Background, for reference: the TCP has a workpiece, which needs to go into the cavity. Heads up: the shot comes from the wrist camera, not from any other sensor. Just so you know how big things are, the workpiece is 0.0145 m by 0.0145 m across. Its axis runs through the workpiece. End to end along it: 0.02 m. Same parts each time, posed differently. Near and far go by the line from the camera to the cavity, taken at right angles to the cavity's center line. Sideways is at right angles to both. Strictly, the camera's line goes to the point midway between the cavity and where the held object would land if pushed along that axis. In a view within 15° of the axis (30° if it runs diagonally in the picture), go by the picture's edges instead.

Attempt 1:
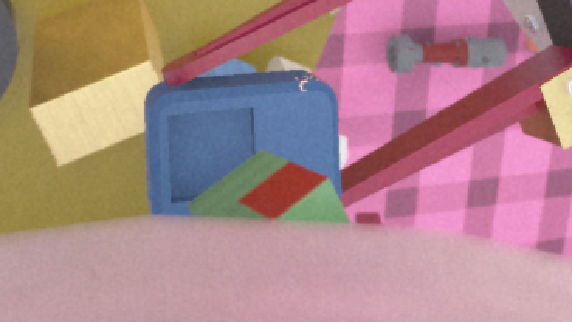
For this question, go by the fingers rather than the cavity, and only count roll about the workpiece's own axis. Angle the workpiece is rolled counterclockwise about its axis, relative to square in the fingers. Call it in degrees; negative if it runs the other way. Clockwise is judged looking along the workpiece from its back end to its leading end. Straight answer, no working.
25.4
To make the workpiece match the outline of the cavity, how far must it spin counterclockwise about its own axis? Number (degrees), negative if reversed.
-25.2
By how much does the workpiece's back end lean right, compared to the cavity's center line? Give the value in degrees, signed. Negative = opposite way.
15.0
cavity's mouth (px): [212, 154]

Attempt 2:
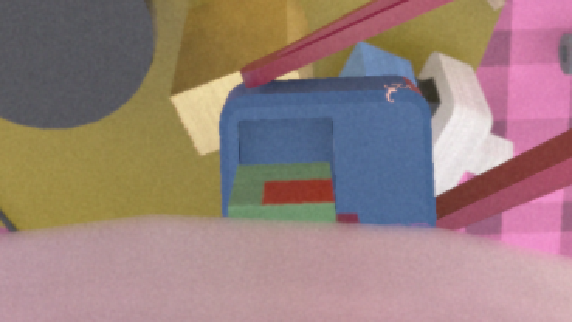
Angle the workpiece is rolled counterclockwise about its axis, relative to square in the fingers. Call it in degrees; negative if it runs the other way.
0.0
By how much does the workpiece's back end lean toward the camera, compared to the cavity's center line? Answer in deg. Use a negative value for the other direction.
0.0
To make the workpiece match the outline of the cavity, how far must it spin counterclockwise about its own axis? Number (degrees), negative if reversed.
0.0
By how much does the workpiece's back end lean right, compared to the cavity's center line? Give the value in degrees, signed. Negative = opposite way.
0.0
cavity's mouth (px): [287, 166]

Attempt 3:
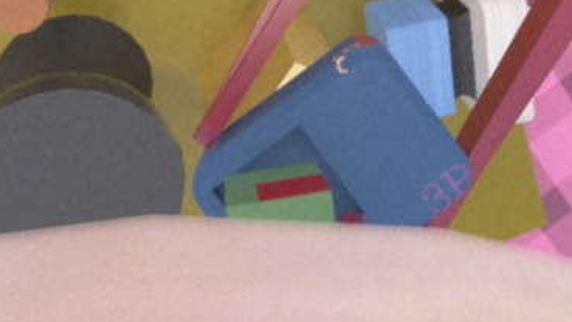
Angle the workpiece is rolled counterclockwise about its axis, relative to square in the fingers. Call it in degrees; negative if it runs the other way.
5.8
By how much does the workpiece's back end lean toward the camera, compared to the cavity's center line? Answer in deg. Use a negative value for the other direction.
4.4
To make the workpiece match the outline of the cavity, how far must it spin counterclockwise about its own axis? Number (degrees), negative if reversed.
28.6
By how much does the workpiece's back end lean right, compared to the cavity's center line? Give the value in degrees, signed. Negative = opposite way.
5.0
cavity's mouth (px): [288, 201]

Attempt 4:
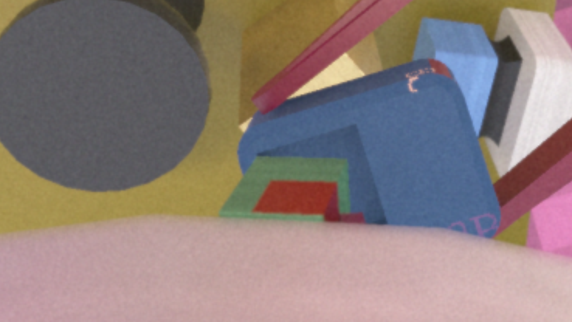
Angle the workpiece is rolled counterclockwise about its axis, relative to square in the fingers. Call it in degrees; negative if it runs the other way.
1.2
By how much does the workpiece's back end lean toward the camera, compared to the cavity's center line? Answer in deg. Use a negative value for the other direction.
-6.8
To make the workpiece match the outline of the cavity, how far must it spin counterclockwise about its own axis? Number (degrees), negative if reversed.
14.8
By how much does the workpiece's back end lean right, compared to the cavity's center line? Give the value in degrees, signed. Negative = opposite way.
-6.8
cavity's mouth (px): [321, 189]

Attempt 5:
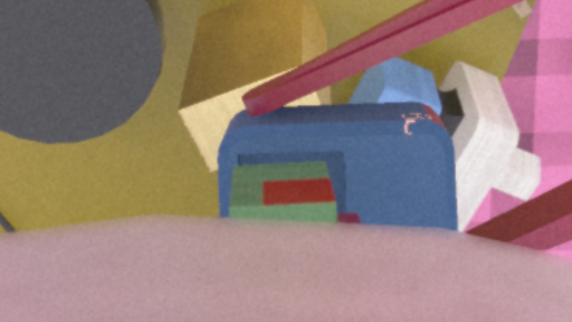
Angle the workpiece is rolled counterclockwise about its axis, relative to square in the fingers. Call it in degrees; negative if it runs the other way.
0.0
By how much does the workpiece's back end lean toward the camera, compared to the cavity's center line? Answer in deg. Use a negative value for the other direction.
0.4
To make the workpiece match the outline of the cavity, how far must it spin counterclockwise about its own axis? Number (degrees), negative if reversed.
0.0
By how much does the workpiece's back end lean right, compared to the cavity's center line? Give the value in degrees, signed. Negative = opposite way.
3.8
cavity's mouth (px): [293, 205]

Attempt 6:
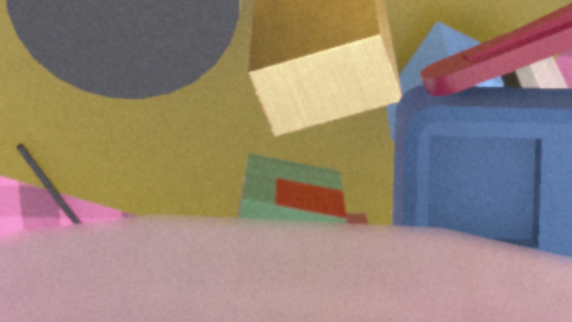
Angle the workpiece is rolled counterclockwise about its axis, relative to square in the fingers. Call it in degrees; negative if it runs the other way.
-13.4
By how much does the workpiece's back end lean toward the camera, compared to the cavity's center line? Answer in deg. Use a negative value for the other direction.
0.2
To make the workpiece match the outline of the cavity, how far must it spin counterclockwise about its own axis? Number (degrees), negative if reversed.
9.6
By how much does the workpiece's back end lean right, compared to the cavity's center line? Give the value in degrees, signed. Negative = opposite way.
0.5
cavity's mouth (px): [484, 192]

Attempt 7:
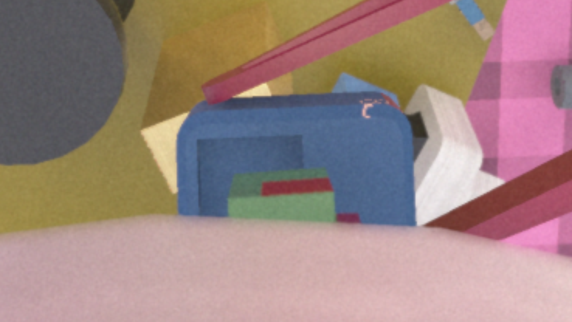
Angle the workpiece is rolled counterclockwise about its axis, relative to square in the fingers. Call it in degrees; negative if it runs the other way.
1.4
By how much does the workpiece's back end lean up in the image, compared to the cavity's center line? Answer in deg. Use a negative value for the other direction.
3.8
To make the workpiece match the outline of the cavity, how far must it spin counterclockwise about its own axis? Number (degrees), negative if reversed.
-1.3
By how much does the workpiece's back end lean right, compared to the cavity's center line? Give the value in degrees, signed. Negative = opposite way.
0.8
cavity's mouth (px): [251, 191]

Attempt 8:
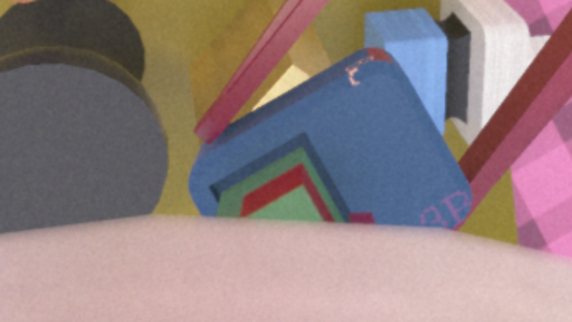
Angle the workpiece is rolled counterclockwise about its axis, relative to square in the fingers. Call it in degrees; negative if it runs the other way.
27.4
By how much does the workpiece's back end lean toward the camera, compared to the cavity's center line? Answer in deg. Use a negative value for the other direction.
0.0
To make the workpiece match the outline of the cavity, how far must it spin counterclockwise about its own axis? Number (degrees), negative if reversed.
0.0
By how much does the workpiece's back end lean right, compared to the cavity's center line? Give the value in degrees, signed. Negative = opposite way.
0.0
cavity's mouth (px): [284, 207]
